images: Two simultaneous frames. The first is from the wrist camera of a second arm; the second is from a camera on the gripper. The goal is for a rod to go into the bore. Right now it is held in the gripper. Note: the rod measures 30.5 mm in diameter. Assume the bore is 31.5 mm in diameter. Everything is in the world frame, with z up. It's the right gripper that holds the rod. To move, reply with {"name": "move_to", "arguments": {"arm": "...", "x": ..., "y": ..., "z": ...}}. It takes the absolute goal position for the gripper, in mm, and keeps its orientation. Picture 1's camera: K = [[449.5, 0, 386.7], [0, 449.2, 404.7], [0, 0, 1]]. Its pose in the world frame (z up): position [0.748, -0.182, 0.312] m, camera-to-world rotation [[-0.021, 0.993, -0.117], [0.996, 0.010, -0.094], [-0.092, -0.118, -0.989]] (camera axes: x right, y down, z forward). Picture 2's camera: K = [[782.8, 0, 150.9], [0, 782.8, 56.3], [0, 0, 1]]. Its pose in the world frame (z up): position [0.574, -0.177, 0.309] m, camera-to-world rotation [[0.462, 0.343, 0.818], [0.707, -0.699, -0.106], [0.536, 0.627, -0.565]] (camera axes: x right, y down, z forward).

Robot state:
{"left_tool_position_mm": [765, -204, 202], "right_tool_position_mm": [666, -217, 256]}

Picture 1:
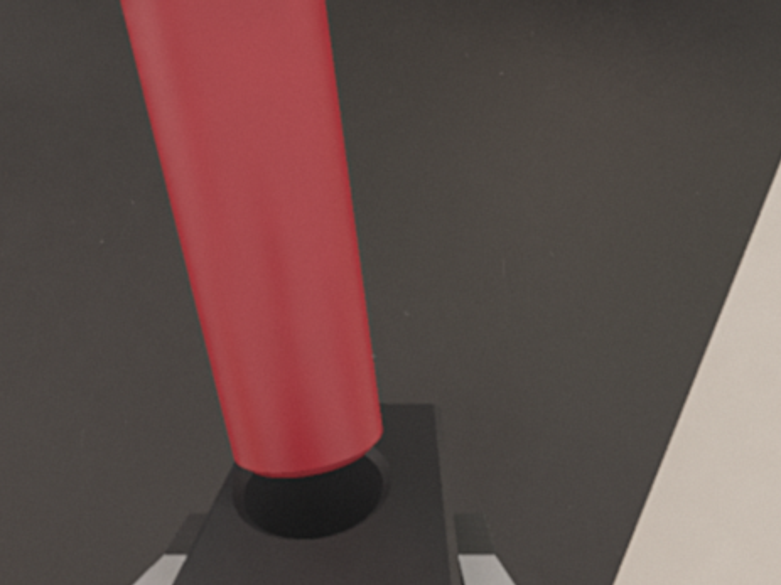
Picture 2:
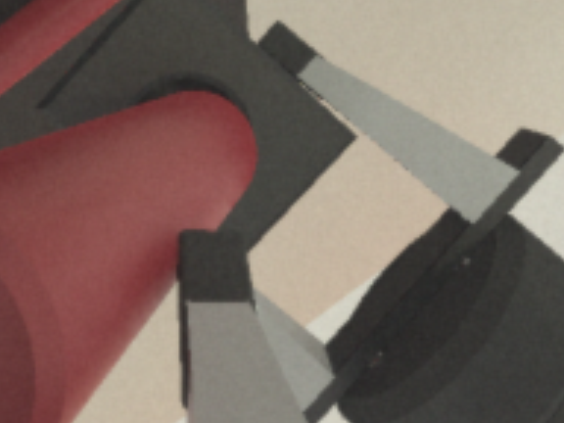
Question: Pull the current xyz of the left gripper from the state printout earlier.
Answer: [765, -204, 202]
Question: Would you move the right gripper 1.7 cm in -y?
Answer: {"name": "move_to", "arguments": {"arm": "right", "x": 666, "y": -234, "z": 256}}
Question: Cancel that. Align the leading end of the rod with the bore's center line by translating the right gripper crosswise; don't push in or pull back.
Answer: {"name": "move_to", "arguments": {"arm": "right", "x": 665, "y": -218, "z": 254}}
